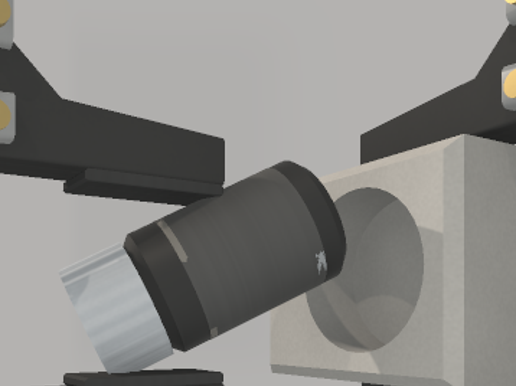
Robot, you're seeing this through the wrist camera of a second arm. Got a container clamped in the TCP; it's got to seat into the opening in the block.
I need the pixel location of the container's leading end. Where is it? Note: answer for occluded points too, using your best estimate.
(317, 215)
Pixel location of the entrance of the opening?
(357, 270)
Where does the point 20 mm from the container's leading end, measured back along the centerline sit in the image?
(224, 260)
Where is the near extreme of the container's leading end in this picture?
(342, 223)
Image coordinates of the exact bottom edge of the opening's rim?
(347, 351)
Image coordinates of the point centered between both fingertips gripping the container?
(207, 286)
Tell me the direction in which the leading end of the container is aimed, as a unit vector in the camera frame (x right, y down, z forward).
[0.89, -0.44, 0.11]
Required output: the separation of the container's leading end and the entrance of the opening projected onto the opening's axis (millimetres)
6.8
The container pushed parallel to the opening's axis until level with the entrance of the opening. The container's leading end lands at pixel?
(343, 218)
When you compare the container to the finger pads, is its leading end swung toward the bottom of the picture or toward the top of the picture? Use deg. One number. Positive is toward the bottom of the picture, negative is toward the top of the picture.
-26
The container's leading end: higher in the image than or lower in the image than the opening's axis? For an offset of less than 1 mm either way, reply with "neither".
higher
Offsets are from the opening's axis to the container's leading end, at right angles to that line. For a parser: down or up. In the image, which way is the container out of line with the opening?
up
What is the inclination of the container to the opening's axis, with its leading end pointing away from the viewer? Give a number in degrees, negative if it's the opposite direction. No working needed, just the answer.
-18
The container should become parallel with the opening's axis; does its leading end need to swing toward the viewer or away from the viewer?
away
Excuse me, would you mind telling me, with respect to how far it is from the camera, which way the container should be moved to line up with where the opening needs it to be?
Nearer the camera
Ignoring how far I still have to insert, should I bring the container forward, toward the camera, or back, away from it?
I should bring it forward.
